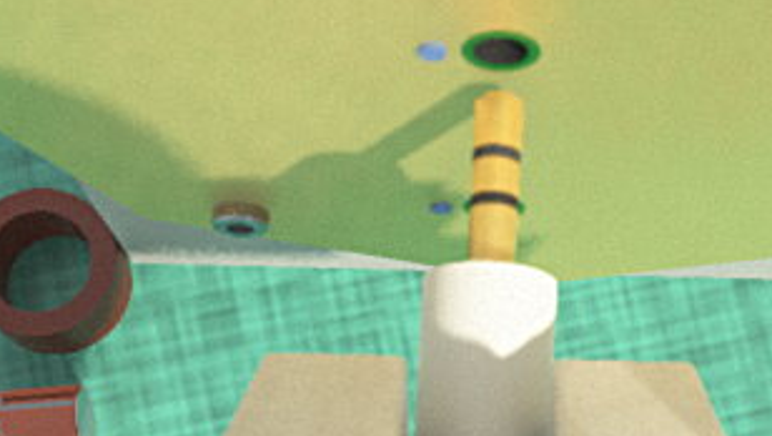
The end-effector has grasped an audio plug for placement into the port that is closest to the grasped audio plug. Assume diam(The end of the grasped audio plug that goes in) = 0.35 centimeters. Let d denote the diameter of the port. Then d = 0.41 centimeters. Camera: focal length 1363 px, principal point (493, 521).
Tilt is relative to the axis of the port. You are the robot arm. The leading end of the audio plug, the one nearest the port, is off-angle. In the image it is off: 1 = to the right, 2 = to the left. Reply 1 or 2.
1

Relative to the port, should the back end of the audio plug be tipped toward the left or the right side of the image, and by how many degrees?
Toward the right side, 2 degrees

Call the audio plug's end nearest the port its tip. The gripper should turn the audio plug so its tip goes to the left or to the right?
So the tip goes to the left.

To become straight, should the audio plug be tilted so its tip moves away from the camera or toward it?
It should be tilted so its tip moves away from the camera.

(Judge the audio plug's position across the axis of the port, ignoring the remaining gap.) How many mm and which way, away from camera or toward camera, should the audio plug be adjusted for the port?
4.4 mm toward the camera.
